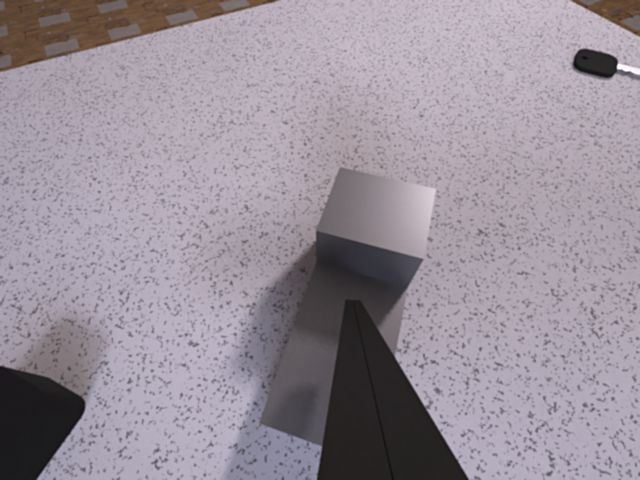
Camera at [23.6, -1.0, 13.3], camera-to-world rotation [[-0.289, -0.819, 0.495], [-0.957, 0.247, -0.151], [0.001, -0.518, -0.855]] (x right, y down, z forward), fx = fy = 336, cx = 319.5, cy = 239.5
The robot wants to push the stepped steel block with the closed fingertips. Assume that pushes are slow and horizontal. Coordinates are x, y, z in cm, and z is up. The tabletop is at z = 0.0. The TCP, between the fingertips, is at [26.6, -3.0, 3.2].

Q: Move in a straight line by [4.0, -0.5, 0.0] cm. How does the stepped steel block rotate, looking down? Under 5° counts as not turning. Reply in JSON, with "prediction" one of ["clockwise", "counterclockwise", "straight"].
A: {"prediction": "clockwise"}

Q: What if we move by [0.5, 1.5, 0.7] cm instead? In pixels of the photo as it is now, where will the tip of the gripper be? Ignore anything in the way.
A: [298, 303]
